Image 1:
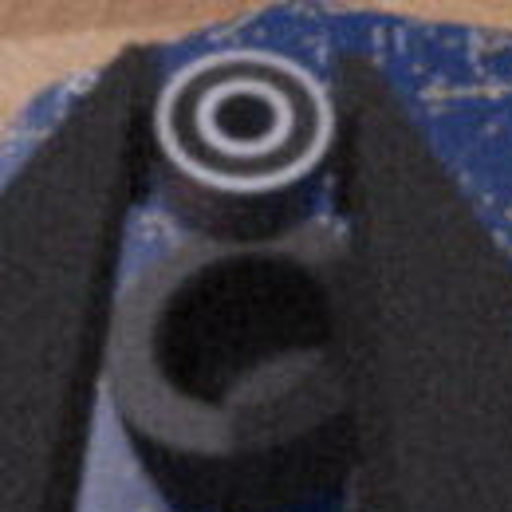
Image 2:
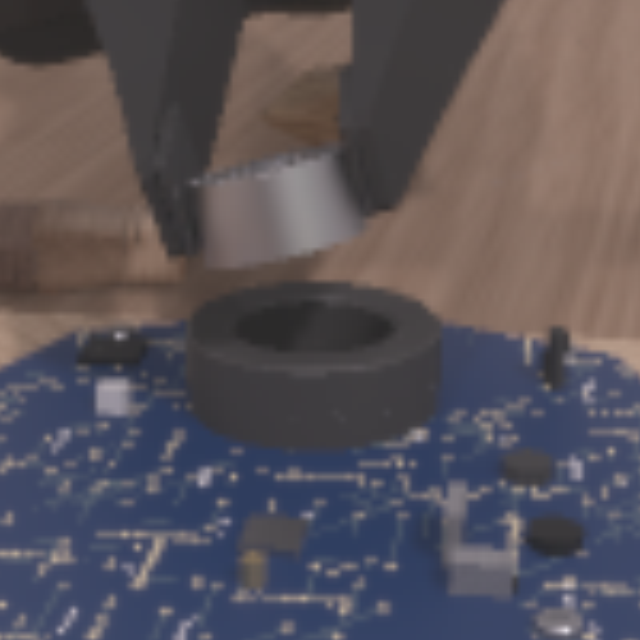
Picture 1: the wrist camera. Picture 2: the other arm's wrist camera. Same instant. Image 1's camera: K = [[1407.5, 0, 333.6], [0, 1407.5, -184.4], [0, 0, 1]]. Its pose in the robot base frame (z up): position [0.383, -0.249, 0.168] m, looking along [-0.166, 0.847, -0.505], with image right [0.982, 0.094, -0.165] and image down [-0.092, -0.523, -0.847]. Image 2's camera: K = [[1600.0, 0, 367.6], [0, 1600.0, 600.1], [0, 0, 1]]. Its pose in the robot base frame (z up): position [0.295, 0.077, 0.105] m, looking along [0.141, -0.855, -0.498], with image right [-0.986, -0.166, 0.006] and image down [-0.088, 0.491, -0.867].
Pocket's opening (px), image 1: (244, 324)
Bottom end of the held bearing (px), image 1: (241, 170)
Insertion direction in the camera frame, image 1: [0.16, 0.85, 0.51]
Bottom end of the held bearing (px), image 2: (287, 245)
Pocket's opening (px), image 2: (313, 322)
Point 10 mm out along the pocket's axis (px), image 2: (312, 252)
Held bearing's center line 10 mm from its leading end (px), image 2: (269, 168)
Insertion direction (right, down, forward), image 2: [-0.01, 0.87, 0.50]
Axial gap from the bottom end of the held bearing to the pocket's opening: 14.6 mm
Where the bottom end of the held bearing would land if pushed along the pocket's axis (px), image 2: (289, 351)
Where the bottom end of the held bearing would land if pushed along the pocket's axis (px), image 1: (263, 250)
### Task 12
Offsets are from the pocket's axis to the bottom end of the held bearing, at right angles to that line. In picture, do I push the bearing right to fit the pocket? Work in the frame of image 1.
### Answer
No
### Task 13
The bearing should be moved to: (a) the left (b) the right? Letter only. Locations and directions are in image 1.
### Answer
a
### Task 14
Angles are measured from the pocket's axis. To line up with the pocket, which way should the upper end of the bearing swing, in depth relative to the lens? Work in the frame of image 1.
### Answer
Away from the lens
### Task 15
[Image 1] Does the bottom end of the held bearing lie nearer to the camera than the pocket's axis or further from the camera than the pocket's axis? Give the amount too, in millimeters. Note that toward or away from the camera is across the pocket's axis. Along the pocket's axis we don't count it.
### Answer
10.7 mm further
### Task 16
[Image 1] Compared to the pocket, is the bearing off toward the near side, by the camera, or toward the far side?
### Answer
Toward the far side, 10.7 mm.
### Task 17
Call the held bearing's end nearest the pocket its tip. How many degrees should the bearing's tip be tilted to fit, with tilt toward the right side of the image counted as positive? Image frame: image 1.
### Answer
11°
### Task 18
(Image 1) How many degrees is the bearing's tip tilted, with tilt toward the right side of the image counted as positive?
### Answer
-11°
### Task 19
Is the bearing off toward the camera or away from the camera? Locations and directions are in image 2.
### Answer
toward the camera
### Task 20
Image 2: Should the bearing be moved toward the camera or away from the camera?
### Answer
away from the camera
